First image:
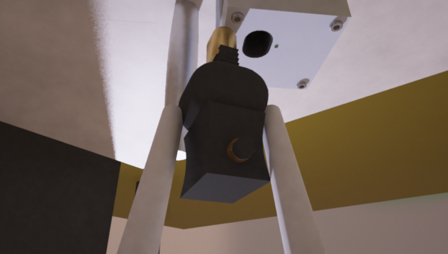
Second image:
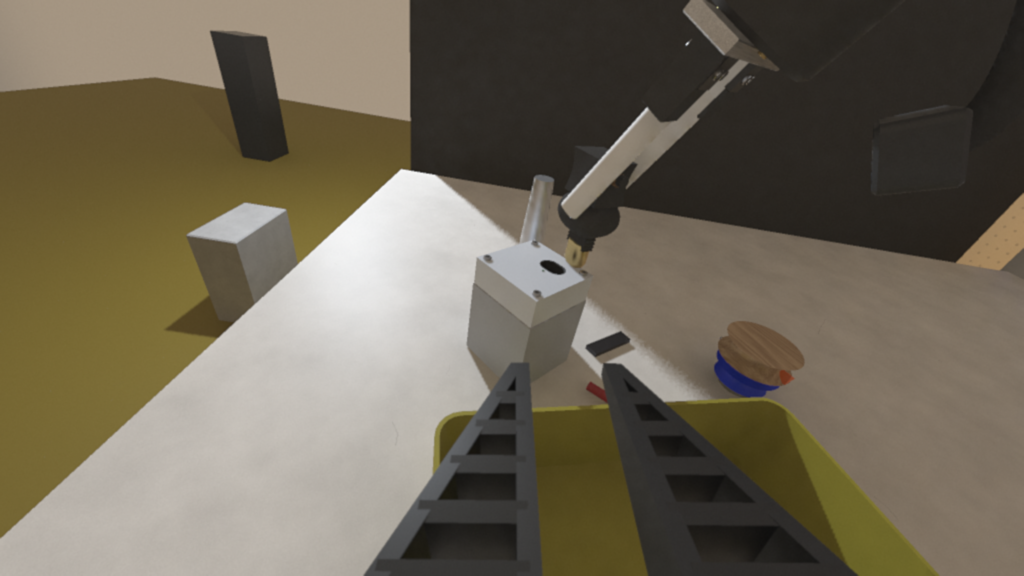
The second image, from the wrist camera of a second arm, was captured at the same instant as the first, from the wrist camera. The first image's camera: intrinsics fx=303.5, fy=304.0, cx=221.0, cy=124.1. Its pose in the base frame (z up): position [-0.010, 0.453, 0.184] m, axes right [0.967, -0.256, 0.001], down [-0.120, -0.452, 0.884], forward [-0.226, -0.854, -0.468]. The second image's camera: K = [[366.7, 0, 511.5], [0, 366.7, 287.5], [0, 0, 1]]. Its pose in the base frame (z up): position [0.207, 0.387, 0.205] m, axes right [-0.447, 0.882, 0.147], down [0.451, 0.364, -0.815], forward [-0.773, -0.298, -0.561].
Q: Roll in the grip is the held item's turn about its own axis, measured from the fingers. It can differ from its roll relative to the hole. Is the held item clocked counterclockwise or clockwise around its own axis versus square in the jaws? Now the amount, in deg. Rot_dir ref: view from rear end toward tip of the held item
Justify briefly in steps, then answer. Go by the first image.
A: Across its tip, its midline runs from (211, 34) to (230, 39)
Square in the fingers, that would run from (211, 37) to (231, 37)
So it's rolled about 22° clockwise
=> clockwise, 22°

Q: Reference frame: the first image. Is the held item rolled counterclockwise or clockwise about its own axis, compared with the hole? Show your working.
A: Across its tip, its midline runs from (211, 34) to (230, 39)
Matched to the hole, that would run from (211, 36) to (231, 37)
So it's rolled about 16° clockwise
=> clockwise

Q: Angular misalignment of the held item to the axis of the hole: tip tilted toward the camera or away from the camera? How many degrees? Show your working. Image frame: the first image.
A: If it were straight, the held item would be seen about 46° from end-on
It's seen about 46° from end-on
Its rear end leans 46 - 46 = 0°
=> 0°

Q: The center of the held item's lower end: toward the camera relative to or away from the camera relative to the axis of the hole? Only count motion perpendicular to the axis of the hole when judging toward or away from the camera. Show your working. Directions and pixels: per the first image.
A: The first image: tip at (221, 37), hole at (257, 44)
The second image: tip at (573, 262), hole at (552, 267)
Let g be the gap along the axis, d the offset away from the first image's camera, and s the offset to the right in the first image
s ≈ -18.9 mm
In the first image it looks -5.9 mm out along the axis: 0.74 g + 0.67 d + 0.05 s = -5.9
In the second image it looks 14.8 mm across the axis (right is positive): -0.91 d - 0.42 s = 14.8
Solving: g = 0.1 mm, d = -7.5 mm
=> toward

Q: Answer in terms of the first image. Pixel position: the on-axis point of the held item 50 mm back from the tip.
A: (221, 120)

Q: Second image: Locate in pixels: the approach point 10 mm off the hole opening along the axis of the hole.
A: (555, 255)

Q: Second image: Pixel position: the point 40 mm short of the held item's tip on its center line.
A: (587, 214)

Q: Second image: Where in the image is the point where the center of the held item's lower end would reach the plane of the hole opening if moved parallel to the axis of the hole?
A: (573, 262)

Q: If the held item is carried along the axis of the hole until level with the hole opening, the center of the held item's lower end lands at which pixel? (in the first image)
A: (221, 36)

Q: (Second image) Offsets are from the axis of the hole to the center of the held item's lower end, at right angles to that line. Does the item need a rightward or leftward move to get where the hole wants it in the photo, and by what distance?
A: Leftward, 14.4 mm

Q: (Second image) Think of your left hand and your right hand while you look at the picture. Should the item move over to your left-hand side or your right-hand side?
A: It should move over to the left-hand side.
